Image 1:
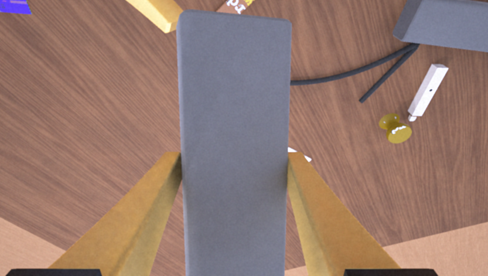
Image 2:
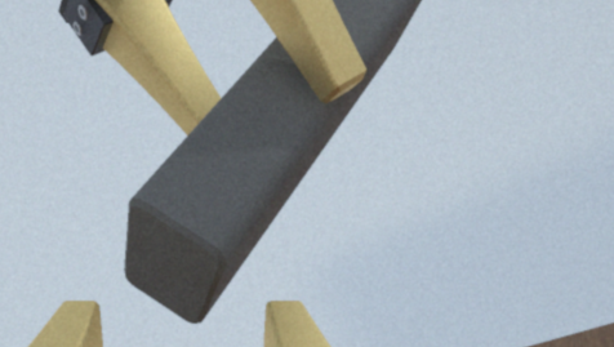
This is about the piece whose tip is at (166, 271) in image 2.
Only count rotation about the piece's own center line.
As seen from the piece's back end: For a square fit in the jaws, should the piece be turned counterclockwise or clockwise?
counterclockwise
